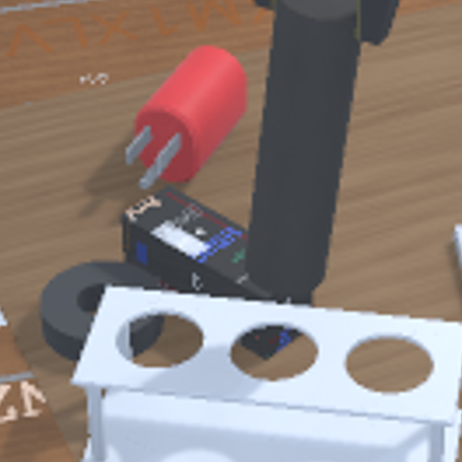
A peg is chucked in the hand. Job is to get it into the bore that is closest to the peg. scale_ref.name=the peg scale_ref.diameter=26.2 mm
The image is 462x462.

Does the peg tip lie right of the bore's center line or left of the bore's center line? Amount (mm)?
3.8 mm right
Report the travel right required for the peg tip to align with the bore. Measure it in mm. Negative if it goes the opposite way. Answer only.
-3.8
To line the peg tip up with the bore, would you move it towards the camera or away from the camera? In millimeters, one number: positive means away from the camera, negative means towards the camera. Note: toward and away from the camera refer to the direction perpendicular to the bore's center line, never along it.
-6.0
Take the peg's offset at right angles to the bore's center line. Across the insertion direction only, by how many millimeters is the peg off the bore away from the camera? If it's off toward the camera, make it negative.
+6.0 mm
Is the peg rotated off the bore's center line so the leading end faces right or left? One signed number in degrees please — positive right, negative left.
-6
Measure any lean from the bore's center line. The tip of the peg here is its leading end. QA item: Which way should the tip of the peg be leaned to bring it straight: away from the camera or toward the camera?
The tip should be leaned 2° toward the camera.
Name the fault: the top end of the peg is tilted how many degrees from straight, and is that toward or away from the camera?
2 degrees toward the camera
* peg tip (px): (285, 268)
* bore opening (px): (273, 350)
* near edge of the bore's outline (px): (274, 380)
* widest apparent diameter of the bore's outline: 89 px
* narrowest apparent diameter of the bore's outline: 59 px
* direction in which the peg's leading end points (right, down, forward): [-0.14, 0.76, 0.64]
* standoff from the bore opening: 29.9 mm
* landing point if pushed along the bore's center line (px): (285, 338)
